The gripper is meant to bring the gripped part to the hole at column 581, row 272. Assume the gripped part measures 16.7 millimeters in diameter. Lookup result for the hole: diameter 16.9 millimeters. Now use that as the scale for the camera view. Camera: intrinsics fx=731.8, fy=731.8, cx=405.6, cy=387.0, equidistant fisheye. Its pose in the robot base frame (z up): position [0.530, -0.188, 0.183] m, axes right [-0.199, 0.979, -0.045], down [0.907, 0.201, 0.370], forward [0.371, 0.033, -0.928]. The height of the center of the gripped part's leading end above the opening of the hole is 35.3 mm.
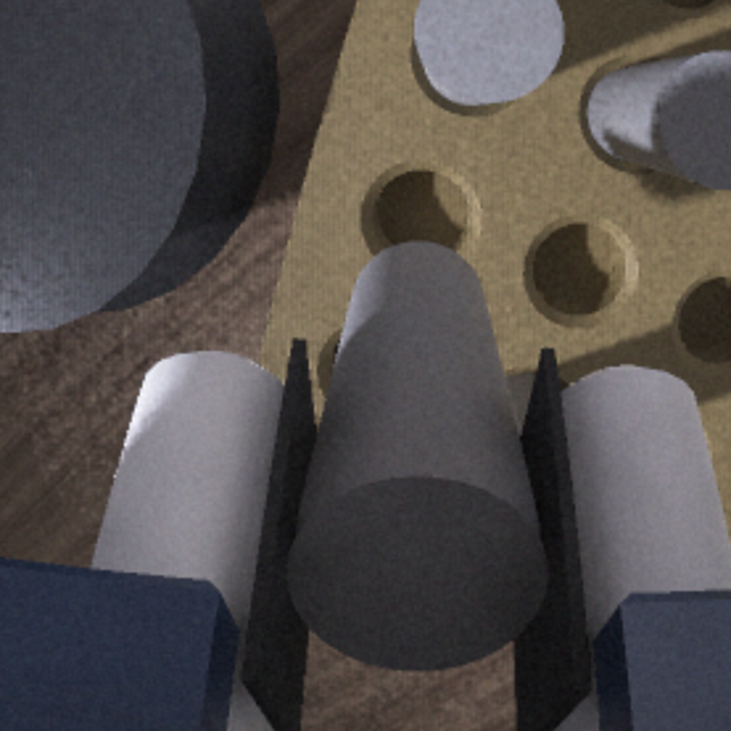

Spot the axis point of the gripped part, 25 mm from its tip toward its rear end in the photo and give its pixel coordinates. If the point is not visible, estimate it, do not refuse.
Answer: (418, 396)

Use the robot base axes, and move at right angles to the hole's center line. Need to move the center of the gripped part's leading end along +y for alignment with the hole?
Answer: yes

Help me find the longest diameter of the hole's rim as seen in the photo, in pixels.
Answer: 95

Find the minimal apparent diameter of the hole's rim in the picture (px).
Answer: 92

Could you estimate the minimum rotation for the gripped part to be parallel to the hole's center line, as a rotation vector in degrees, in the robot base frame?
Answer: [3, -4, 0]

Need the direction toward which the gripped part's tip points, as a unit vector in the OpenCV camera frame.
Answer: [0.02, -0.44, 0.90]

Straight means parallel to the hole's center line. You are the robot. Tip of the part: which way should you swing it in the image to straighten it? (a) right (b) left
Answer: a

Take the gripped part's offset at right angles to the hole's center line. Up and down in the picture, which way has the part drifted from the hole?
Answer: Up

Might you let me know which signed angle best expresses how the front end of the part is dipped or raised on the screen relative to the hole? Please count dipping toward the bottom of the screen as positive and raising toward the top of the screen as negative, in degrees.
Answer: -5°

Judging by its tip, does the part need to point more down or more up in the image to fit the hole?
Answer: down

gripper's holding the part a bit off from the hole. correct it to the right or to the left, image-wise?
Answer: to the right

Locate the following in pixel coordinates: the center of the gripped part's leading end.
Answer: (418, 305)

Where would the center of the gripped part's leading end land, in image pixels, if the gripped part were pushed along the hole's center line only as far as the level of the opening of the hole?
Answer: (424, 251)

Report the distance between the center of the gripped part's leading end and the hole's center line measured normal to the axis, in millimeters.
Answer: 27.7
